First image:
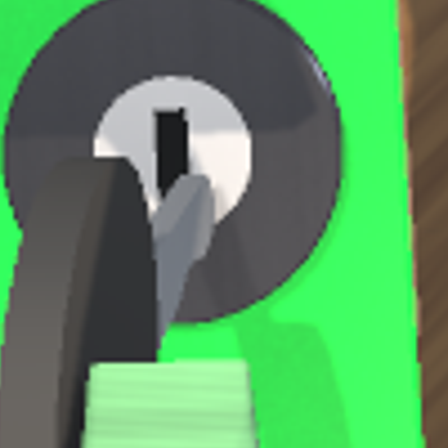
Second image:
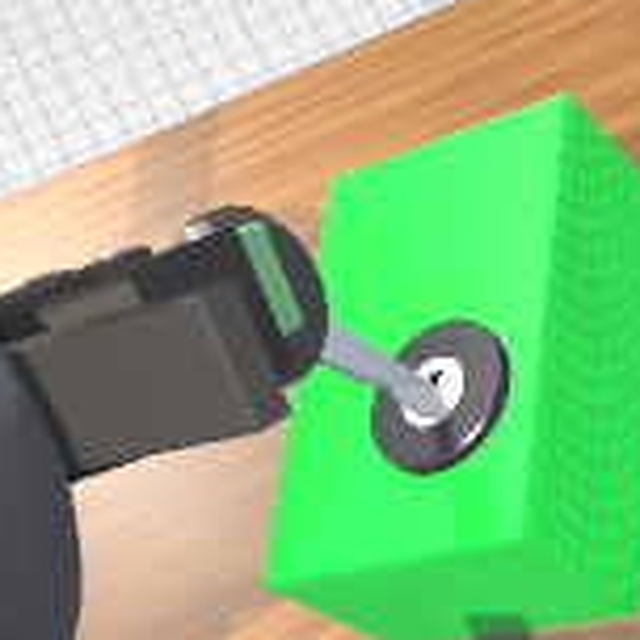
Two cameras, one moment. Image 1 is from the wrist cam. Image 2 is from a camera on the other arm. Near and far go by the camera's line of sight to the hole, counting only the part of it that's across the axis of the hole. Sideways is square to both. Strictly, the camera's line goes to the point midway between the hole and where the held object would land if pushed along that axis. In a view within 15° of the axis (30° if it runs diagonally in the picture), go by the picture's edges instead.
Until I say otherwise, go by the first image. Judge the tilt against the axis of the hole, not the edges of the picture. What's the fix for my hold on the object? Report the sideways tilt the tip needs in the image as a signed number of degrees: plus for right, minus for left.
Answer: -5°
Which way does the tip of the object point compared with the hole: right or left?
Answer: Right
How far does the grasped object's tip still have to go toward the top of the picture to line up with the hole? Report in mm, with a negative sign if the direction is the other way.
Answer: 4.3
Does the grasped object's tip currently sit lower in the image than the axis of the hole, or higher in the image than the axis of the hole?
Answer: Lower
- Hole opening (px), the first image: [172, 156]
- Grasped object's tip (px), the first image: [201, 208]
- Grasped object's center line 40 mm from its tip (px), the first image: [91, 390]
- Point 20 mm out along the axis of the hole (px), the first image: [144, 220]
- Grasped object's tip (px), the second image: [439, 411]
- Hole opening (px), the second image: [432, 391]
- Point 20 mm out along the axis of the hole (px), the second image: [355, 336]
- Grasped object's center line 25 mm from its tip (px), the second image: [330, 346]
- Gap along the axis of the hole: 0.2 mm
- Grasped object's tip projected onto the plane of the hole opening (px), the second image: [439, 412]
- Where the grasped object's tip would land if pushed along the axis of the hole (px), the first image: [201, 207]
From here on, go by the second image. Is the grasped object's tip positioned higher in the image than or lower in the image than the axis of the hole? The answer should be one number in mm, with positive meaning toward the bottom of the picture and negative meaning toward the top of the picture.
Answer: 2.2
